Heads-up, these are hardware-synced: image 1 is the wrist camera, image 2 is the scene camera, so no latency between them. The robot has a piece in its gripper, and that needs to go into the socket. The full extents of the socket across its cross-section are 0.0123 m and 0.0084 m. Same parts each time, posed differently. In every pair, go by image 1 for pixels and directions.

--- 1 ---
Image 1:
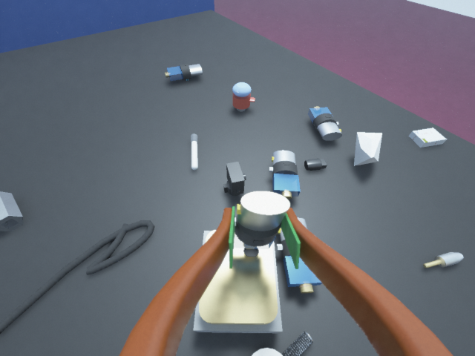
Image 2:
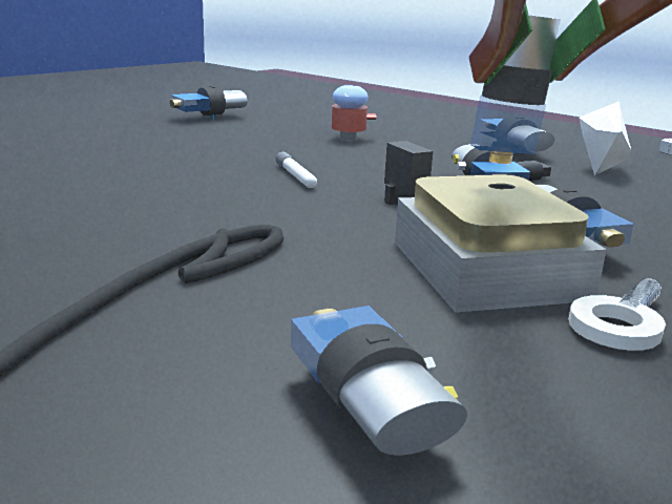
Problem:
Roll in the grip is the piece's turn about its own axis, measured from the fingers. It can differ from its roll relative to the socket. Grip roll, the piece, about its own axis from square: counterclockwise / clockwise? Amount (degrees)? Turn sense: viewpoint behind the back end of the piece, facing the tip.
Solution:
0°

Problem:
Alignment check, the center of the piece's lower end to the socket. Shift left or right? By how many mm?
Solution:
right, 2 mm

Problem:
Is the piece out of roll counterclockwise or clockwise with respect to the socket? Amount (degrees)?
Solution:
0°

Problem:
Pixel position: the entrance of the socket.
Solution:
(251, 251)

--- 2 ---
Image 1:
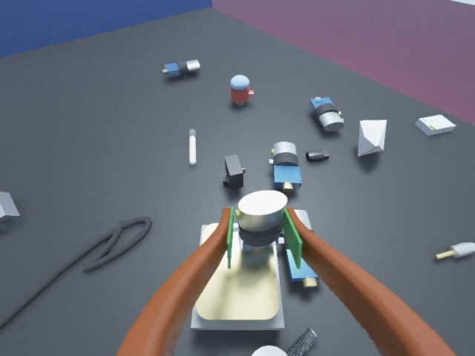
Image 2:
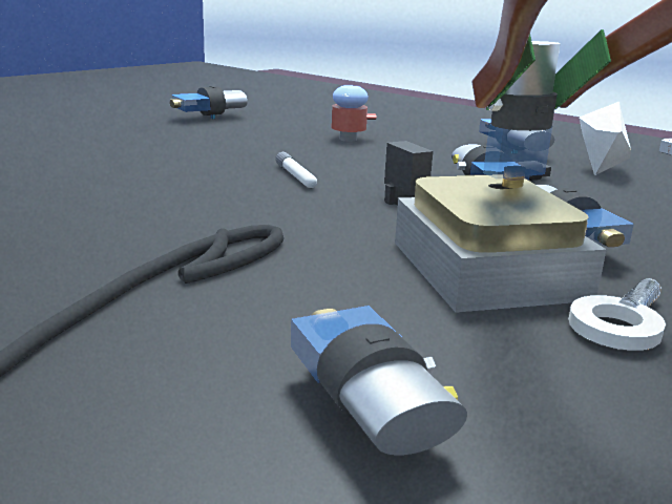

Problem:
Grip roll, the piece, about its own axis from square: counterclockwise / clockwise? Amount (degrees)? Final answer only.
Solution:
counterclockwise, 12°

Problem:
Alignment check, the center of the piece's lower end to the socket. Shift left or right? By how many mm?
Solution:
left, 5 mm

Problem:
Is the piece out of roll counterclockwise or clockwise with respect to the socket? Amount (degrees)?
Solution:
counterclockwise, 11°

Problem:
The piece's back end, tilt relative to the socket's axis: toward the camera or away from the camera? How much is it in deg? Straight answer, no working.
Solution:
0°

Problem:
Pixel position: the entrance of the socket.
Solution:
(250, 244)
